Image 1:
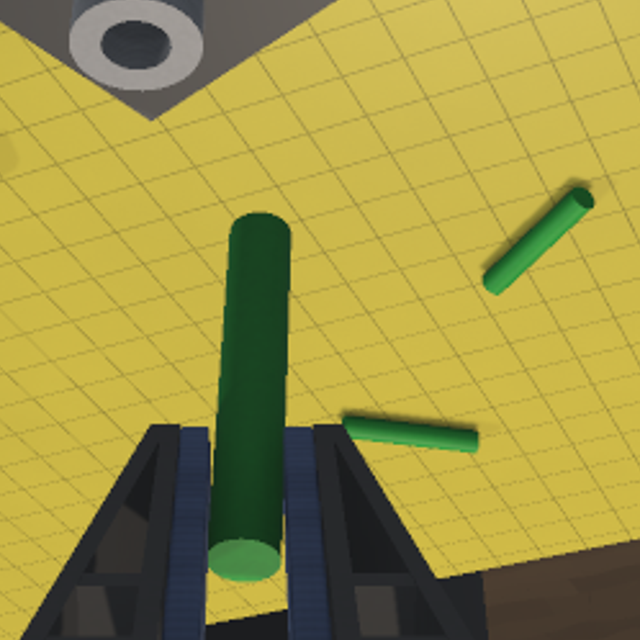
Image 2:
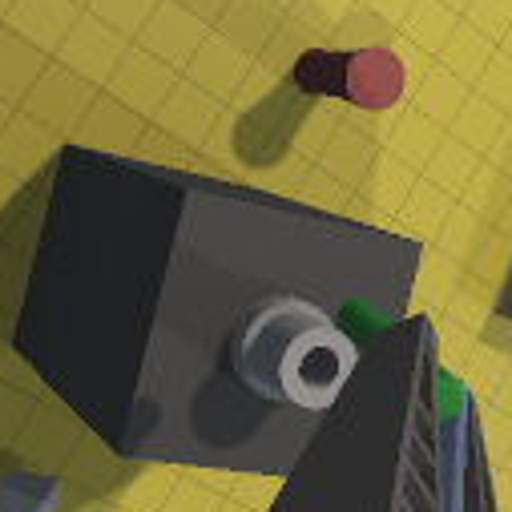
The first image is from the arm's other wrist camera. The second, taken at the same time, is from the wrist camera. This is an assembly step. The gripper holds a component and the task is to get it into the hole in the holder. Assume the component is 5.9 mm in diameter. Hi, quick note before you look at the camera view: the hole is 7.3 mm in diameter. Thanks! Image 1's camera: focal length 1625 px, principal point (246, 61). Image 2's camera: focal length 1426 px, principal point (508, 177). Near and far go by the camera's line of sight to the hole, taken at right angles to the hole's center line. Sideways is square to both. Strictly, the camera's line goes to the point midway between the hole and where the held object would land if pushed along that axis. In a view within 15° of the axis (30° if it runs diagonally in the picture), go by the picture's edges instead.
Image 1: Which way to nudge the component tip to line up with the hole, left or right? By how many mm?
13 mm left
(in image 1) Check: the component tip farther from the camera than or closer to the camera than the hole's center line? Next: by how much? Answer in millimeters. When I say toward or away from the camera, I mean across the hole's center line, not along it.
3 mm farther
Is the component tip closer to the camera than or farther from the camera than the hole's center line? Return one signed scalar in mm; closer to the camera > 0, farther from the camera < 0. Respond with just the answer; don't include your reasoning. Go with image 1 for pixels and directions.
-3
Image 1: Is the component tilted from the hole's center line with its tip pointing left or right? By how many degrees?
2 degrees right
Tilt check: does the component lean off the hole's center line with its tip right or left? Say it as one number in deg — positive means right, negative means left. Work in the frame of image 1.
+2
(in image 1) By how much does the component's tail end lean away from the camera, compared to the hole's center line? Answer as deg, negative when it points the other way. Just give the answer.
-7
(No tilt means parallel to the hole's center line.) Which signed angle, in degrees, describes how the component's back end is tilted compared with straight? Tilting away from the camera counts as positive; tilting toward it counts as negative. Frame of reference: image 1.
-7°
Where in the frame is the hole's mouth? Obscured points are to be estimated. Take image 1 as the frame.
(136, 45)
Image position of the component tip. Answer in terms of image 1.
(260, 234)
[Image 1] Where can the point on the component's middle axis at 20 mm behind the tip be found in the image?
(251, 401)
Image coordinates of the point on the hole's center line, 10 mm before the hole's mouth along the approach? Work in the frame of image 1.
(130, 118)
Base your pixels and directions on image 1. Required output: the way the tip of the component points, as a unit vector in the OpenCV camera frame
[0.04, -0.64, 0.77]
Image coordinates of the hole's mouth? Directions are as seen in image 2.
(319, 368)
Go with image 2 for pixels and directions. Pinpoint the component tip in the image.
(354, 317)
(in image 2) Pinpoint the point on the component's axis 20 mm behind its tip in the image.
(401, 359)
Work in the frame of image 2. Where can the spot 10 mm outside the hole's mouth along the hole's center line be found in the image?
(343, 382)
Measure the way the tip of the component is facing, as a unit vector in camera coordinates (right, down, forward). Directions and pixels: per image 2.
[-0.42, -0.21, 0.88]
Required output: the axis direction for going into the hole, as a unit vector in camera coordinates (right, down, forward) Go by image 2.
[-0.50, -0.11, 0.86]
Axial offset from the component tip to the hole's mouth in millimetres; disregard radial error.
21 mm
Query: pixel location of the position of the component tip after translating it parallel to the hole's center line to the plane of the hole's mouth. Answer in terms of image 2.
(302, 292)
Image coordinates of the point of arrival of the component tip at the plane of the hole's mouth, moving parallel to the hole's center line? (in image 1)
(260, 72)
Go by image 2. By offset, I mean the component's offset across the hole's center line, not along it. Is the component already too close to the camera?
Yes
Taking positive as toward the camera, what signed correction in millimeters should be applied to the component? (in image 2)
-9 mm
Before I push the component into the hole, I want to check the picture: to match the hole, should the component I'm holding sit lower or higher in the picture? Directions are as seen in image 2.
lower
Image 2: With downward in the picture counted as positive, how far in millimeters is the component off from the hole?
-10 mm
